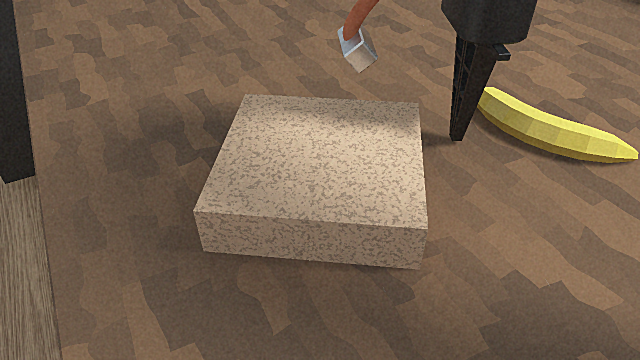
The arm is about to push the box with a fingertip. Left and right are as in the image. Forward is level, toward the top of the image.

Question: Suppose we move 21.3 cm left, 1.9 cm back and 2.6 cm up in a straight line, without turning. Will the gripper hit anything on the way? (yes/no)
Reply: yes
